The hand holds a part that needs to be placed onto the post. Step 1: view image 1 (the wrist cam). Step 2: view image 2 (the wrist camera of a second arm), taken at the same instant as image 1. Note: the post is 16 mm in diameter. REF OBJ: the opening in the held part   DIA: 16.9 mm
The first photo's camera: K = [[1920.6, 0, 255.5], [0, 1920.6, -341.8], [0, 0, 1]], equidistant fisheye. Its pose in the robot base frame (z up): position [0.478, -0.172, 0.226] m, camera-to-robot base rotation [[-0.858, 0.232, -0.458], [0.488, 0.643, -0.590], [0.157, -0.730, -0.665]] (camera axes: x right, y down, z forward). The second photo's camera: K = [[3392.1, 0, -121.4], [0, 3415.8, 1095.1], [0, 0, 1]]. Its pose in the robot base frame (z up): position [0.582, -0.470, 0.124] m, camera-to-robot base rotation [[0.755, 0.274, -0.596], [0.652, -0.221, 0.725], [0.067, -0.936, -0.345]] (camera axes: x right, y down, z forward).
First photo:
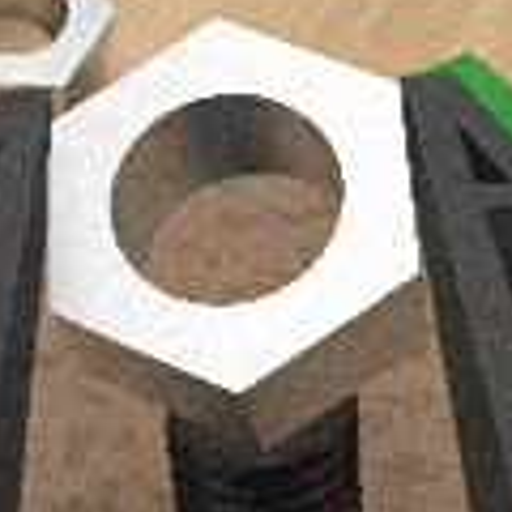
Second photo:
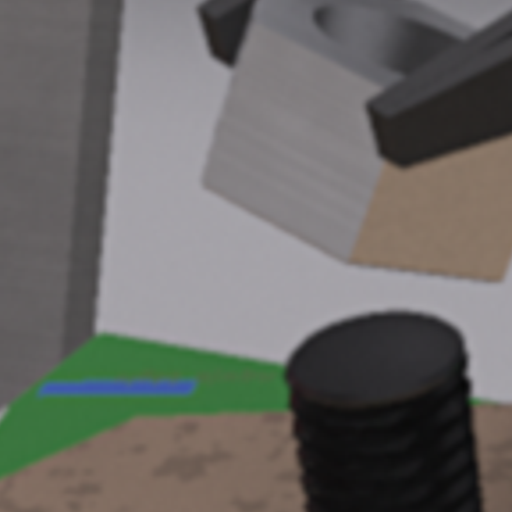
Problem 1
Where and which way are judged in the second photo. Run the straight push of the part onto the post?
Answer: Not yet. Swing the part's tail end 27° to the left and 6° toward the viewer, pivoting on its leading end. Then slide it straight on.
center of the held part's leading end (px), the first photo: (253, 271)
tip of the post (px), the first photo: (259, 394)
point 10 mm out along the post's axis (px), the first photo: (253, 301)
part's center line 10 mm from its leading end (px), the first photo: (233, 217)
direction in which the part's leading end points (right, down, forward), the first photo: [0.14, 0.66, 0.74]
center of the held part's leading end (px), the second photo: (354, 207)
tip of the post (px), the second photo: (374, 351)
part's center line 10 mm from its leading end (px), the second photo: (396, 90)
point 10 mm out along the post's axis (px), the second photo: (360, 242)
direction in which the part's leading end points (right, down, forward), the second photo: [-0.26, 0.79, 0.55]
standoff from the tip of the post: 13.0 mm
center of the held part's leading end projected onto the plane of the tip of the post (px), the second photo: (372, 350)
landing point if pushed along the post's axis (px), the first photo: (262, 393)
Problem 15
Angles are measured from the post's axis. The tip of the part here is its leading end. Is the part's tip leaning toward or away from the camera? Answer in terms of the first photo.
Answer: It's leaning away from the camera.
